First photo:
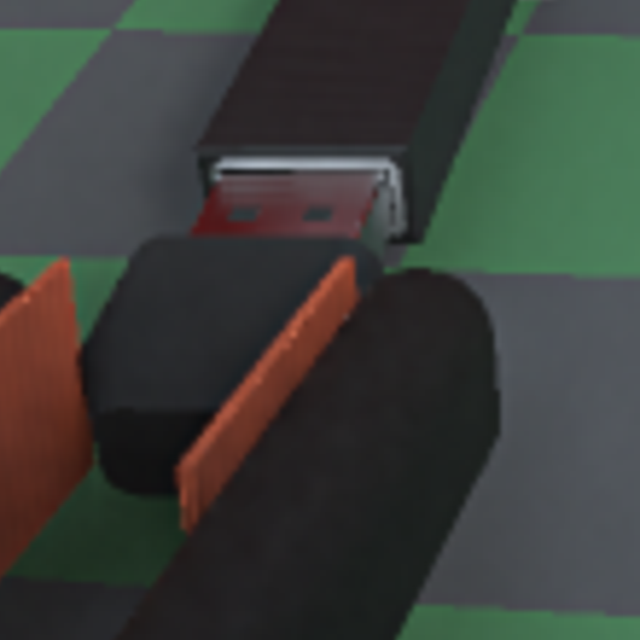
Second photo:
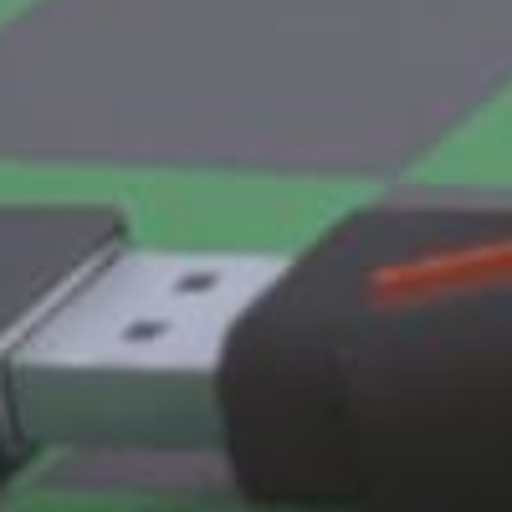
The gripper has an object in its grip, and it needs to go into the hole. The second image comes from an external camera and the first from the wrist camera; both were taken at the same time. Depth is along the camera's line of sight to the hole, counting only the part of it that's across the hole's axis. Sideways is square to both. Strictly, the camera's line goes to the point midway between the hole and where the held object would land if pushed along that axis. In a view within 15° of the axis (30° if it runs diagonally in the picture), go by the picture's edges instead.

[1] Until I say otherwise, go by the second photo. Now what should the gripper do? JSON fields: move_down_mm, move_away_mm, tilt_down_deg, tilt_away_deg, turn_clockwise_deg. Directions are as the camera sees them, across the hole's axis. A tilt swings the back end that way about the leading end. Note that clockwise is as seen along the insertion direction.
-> {"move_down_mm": 0.0, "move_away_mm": 0.0, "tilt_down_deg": 0, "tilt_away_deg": 0, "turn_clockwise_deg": 0}
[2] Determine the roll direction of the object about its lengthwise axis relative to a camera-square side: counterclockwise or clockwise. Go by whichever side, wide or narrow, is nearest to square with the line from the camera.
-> Counterclockwise
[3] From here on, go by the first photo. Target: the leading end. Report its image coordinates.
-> (306, 199)
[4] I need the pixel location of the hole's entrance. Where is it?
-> (307, 198)
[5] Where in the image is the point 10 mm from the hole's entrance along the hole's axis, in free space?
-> (272, 275)
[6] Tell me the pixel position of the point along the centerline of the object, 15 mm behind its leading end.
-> (251, 317)
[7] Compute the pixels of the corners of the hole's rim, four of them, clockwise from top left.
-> (218, 169), (388, 167), (397, 227), (228, 228)
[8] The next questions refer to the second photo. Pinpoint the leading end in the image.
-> (70, 347)
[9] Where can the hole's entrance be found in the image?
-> (67, 347)
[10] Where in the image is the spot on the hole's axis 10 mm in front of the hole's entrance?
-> (259, 352)
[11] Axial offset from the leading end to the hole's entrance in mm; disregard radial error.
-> 0.2 mm
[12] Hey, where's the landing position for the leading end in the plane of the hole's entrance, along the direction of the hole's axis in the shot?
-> (67, 347)
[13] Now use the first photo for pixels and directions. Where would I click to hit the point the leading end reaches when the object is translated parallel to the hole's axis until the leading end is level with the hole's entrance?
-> (307, 198)
